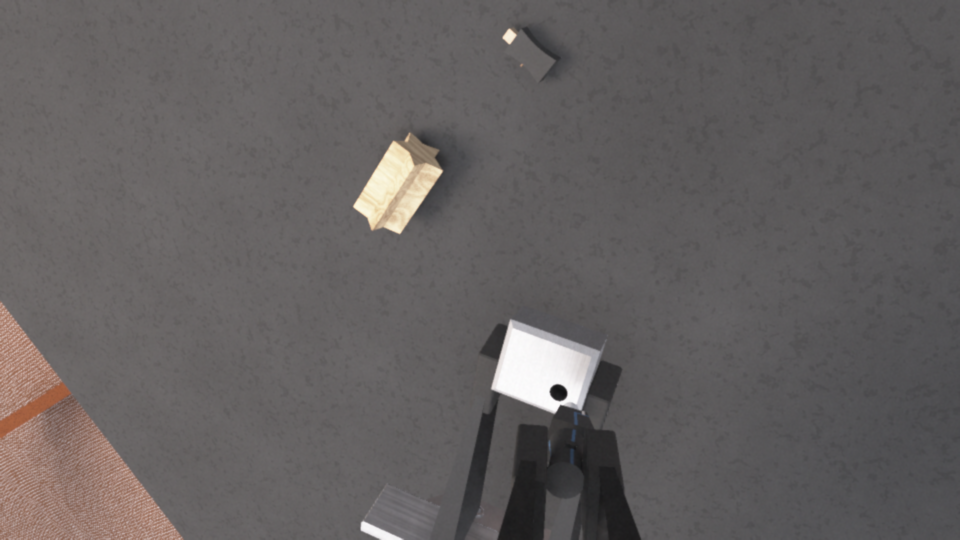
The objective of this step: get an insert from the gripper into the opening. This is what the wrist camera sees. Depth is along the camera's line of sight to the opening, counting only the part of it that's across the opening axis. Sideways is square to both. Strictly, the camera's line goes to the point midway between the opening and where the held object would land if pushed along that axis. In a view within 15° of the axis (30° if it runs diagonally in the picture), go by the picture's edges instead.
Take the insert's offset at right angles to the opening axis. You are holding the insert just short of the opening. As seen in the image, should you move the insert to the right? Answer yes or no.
No

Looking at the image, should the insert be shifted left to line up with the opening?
Yes

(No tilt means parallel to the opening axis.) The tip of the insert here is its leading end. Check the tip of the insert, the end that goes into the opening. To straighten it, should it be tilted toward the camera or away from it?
Toward the camera

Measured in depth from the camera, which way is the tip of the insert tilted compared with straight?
Away from the camera

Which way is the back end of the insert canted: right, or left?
It's canted right.

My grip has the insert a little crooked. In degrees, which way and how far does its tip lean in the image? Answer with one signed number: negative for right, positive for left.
8°

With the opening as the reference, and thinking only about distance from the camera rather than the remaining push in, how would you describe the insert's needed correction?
Further from the camera
